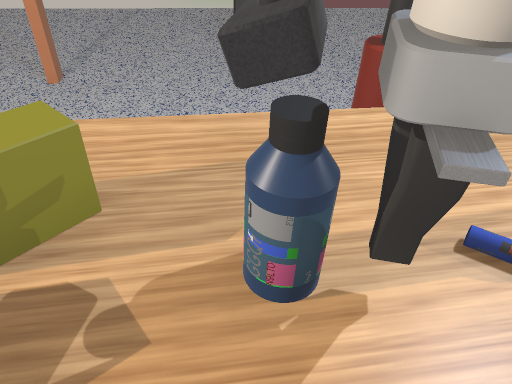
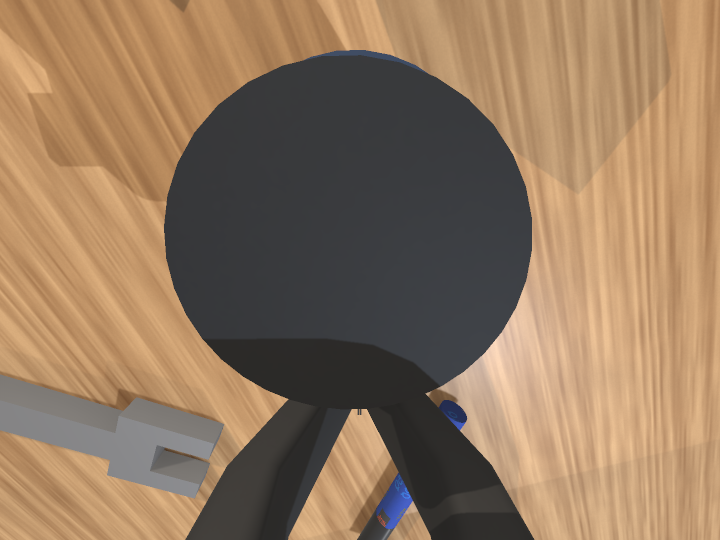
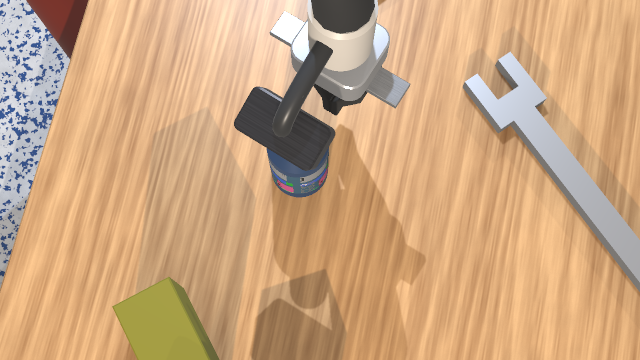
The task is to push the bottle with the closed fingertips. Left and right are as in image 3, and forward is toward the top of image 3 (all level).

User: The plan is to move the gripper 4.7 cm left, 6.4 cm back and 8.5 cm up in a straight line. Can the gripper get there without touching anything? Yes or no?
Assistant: No
